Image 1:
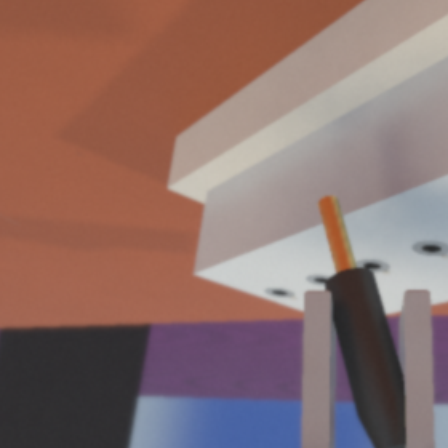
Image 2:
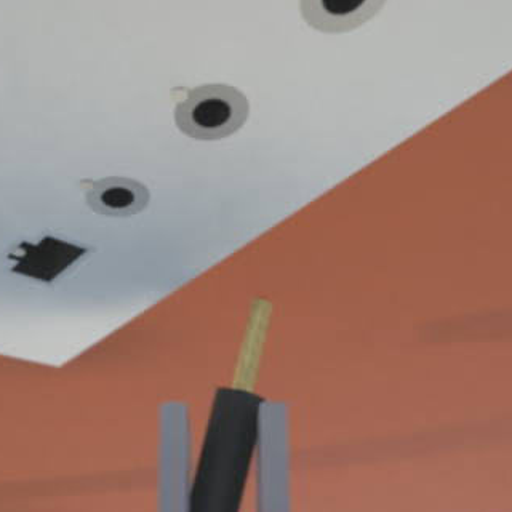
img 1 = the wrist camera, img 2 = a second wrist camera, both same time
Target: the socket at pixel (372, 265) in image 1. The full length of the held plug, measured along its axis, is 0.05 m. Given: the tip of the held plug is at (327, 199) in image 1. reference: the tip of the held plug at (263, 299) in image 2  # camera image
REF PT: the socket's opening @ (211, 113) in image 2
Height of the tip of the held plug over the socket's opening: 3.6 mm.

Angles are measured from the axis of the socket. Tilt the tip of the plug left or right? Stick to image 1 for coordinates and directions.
Right
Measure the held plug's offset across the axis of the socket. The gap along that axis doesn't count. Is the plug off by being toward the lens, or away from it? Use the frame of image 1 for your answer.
Toward the lens, 41.7 mm.
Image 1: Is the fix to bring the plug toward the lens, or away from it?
Away from the lens, 41.7 mm.
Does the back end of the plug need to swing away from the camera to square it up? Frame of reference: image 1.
Yes
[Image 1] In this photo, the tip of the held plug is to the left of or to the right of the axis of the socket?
left
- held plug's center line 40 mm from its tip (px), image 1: (380, 394)
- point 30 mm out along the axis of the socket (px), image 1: (361, 382)
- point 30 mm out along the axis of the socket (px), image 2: (237, 343)
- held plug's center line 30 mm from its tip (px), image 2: (225, 459)
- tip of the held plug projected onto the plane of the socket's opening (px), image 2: (261, 281)
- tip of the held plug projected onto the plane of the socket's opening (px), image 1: (329, 182)
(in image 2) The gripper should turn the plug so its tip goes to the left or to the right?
So the tip goes to the left.
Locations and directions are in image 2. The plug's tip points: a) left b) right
b
